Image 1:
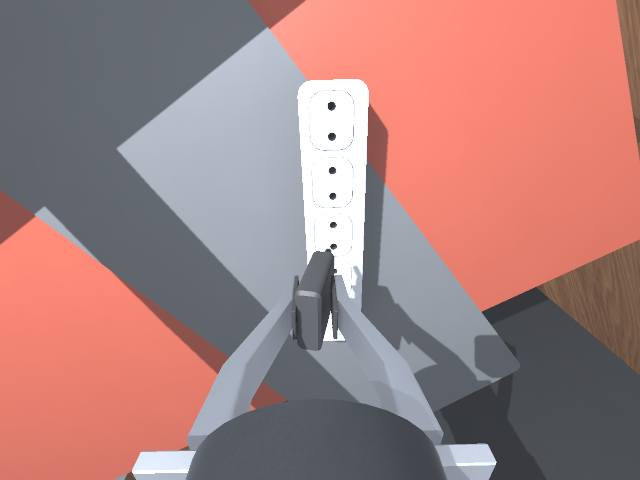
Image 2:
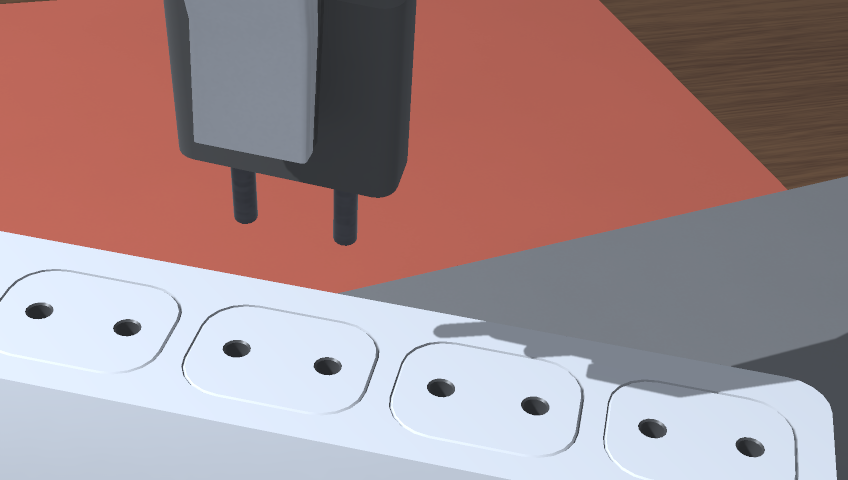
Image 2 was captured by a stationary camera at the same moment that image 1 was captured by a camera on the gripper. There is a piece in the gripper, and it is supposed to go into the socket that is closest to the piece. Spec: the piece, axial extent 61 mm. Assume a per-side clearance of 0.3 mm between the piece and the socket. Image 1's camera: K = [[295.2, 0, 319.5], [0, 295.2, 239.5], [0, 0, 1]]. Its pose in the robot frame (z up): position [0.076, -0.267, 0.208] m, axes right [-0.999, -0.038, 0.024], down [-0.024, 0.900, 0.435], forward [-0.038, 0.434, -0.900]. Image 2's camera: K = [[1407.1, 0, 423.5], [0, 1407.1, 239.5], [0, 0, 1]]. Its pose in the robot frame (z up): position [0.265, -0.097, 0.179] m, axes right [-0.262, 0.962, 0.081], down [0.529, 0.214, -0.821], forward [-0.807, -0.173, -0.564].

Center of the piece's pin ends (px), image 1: [328, 262]
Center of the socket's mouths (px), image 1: [333, 236]
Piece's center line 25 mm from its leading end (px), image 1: [321, 283]
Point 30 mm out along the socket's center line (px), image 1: [336, 254]
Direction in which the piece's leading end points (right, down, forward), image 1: [0.20, -0.44, 0.87]
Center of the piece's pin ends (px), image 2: [295, 228]
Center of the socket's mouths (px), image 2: [282, 357]
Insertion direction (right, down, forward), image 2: [-0.08, 0.82, 0.56]
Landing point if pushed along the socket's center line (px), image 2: [290, 378]
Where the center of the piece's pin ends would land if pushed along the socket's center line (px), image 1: [326, 240]
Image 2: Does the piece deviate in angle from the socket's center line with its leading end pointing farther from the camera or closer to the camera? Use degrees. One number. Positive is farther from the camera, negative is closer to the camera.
+13
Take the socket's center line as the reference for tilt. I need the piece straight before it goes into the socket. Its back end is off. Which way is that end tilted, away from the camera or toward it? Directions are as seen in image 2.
Toward the camera.
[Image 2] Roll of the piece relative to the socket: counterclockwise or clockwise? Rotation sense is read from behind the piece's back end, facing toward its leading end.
Clockwise
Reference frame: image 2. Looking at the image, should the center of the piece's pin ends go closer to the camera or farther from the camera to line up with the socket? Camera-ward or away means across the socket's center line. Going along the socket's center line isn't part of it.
Farther
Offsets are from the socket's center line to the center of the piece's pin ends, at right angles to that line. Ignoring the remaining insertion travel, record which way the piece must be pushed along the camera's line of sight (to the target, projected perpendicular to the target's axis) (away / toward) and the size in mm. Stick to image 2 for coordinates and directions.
Away, 6 mm
